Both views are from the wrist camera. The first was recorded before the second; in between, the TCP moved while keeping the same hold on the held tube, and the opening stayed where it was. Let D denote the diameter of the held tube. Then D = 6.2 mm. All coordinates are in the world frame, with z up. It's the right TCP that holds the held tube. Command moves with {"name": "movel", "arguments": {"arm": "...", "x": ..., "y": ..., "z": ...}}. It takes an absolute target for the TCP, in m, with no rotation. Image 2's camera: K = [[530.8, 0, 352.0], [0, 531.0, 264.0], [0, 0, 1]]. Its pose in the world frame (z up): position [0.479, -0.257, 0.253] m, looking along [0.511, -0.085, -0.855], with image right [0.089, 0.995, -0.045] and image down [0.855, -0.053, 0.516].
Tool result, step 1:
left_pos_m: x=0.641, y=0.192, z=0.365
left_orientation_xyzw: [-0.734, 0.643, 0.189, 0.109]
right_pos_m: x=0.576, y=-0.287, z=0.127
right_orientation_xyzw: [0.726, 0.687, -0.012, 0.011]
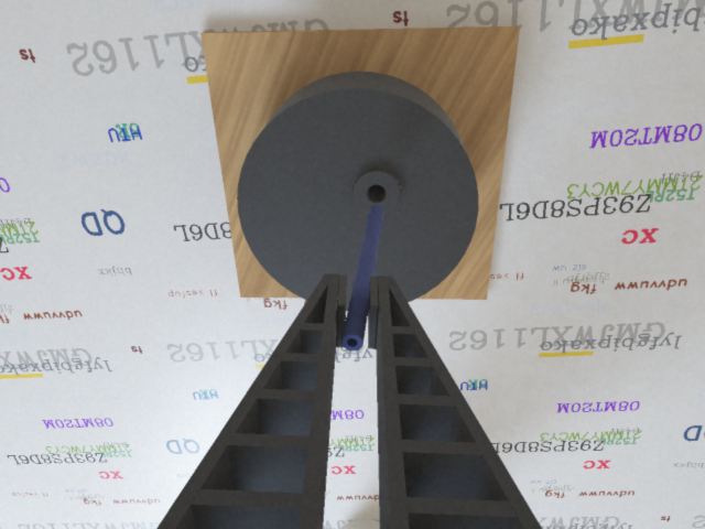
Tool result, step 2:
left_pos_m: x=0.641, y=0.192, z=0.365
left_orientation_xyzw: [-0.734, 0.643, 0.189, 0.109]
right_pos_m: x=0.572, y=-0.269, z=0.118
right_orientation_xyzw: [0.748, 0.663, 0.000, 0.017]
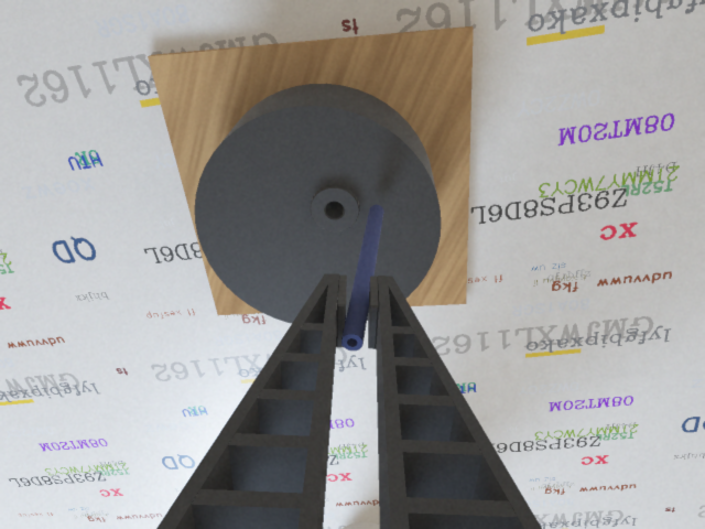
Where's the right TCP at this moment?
x=0.572, y=-0.269, z=0.118
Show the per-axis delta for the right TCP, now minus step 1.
x=-0.004, y=0.018, z=-0.009
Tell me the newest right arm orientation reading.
[0.748, 0.663, 0.000, 0.017]
